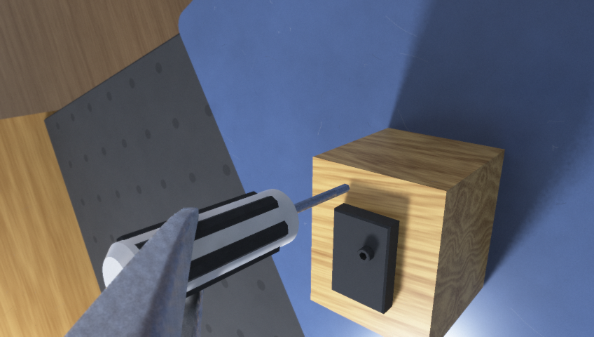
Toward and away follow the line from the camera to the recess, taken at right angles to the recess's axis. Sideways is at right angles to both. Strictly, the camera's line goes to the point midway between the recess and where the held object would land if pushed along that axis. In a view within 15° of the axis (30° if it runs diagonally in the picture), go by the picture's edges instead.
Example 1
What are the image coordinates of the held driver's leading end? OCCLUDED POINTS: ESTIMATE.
(346, 187)
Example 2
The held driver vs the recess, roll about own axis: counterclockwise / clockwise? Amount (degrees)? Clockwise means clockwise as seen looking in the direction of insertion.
Unclear from this view: probably between 17 deg clockwise and 23 deg counterclockwise. I'd look again from closer, or from another side.
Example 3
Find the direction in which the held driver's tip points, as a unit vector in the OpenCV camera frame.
[0.66, -0.20, 0.73]
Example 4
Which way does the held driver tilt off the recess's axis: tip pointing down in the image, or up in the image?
Down
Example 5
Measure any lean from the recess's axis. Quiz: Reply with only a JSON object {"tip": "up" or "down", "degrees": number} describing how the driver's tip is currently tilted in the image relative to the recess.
{"tip": "down", "degrees": 2}
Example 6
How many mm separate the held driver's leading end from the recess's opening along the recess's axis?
15 mm
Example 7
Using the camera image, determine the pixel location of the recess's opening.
(363, 256)
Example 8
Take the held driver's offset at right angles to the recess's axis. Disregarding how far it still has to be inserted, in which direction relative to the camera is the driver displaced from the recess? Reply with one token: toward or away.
toward
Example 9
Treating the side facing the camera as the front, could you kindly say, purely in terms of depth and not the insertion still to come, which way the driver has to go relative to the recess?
Toward the back
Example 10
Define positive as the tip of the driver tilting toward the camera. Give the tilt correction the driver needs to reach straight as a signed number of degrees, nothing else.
2
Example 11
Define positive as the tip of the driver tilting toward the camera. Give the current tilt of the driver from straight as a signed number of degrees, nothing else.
-2
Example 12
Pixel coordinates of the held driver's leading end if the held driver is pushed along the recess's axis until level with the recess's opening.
(364, 178)
